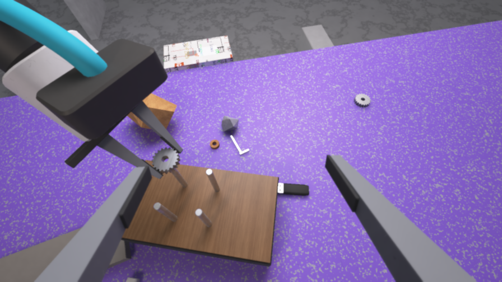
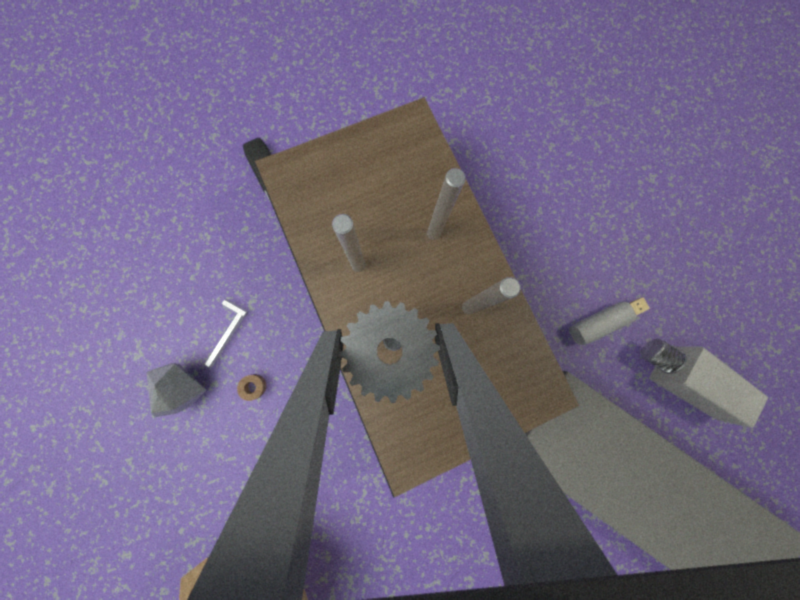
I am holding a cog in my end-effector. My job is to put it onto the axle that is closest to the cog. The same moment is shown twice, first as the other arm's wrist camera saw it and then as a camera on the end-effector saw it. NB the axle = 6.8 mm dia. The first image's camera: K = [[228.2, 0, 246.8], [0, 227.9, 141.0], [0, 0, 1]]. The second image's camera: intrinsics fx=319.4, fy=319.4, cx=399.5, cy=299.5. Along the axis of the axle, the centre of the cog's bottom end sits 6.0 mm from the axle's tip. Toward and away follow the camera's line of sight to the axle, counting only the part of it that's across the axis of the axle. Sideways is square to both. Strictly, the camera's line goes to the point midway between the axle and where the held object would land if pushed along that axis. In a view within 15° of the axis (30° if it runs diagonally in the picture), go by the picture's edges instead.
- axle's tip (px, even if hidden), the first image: (170, 166)
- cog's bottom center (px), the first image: (167, 161)
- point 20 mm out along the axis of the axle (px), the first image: (164, 158)
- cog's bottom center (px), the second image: (389, 350)
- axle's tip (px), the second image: (393, 339)
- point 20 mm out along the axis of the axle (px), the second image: (394, 338)
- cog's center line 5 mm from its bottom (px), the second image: (389, 351)
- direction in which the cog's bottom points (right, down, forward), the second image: [-0.03, 0.14, 0.99]
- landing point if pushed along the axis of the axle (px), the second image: (389, 350)
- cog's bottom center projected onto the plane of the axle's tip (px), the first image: (169, 164)
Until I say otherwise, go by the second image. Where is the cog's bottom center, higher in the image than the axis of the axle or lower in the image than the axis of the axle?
lower
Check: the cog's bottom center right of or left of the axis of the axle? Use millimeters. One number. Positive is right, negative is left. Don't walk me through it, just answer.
-1
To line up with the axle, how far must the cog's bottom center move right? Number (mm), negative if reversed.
+1
